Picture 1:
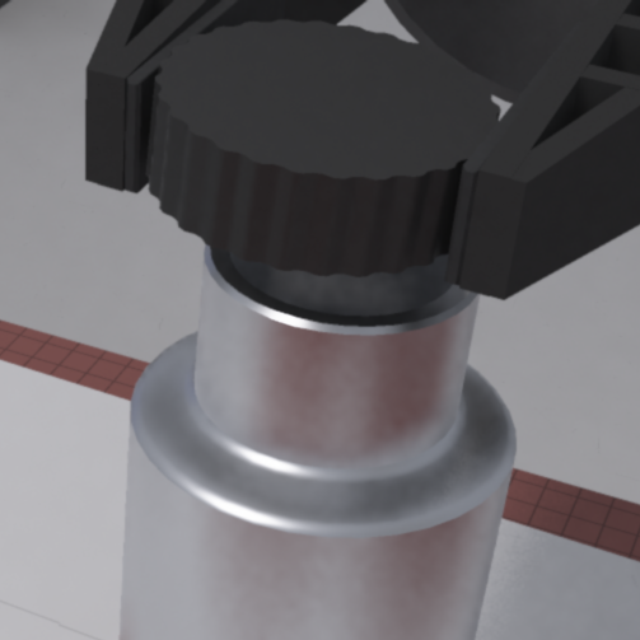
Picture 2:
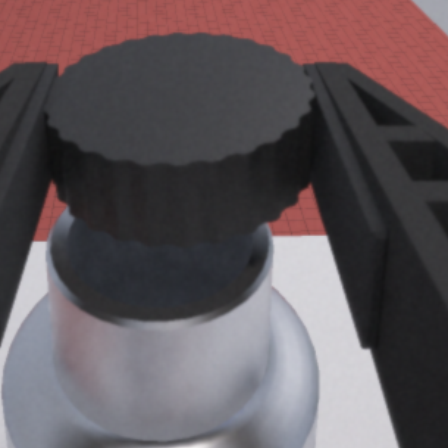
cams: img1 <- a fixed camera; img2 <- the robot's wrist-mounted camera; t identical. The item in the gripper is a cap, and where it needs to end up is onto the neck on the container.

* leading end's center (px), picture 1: x=312, y=187
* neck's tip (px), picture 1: x=343, y=255
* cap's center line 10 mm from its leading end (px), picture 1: x=325, y=105
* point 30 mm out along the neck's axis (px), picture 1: x=376, y=7
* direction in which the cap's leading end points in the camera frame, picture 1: [-0.07, 0.77, 0.63]
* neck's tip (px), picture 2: x=160, y=234
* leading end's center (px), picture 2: x=182, y=157
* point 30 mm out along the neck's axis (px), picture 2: x=157, y=42
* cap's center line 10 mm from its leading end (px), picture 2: x=178, y=95
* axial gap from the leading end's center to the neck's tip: 10 mm
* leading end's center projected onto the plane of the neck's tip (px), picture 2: x=182, y=214
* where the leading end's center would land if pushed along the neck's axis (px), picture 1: x=303, y=264

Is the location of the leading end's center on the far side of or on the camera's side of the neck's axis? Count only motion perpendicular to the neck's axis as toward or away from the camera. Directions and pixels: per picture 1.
camera's side

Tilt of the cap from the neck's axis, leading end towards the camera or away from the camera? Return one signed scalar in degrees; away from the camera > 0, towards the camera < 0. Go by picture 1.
1

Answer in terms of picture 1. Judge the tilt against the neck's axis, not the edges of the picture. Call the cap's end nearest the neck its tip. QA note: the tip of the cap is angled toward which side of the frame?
Left

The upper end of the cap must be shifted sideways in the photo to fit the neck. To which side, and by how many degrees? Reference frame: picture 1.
Left, 3°

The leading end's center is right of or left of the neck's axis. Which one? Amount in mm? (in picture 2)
right, 3 mm

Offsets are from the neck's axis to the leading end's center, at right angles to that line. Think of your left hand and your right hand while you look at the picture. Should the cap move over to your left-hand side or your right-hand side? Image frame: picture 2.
It should move over to the left-hand side.

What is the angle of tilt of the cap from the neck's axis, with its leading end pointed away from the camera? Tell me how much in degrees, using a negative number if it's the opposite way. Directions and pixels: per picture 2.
0
